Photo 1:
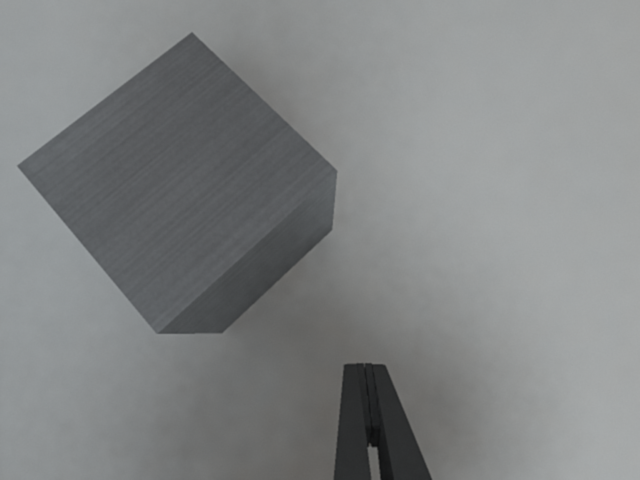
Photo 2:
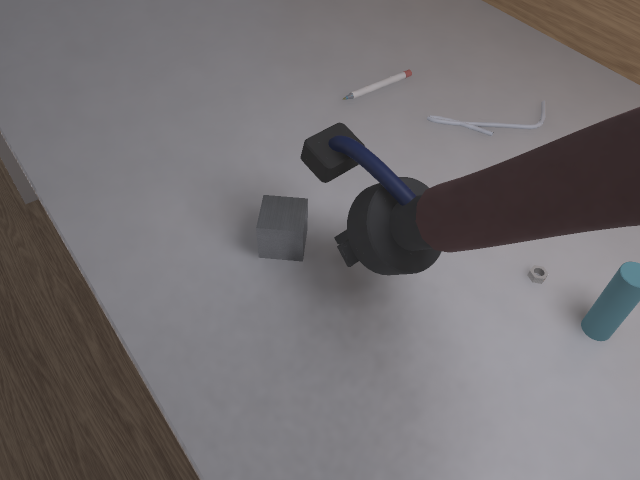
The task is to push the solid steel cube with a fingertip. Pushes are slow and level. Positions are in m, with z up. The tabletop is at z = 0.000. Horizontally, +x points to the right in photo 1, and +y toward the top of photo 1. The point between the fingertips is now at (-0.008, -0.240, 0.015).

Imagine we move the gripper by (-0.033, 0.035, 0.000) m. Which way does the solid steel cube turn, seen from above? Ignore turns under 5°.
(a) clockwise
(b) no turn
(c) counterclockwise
b
